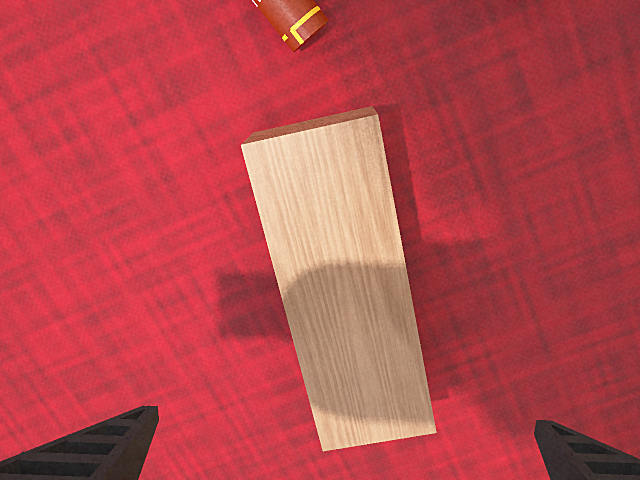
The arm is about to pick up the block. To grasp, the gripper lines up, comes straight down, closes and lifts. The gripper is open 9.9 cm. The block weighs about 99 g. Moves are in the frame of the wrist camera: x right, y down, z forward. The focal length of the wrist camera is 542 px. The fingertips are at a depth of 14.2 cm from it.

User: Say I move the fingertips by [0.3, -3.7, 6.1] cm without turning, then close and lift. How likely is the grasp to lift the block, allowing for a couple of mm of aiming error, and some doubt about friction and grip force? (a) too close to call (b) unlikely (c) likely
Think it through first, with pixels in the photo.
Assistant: Open fingertips: [215, 264] and [479, 272]
Their height above the table: 1.7 cm
Way in: clear.
The fingers overlap it by 1.2 cm from their tips.
Width at the pads: 4.8 cm
Once gripped, the pads press on it about 15° from head-on.
Weight: about 99 g
Center of mass: [346, 285], 0.9 cm horizontally from the middle of where it's gripped
The pads can hold that.
Answer: c
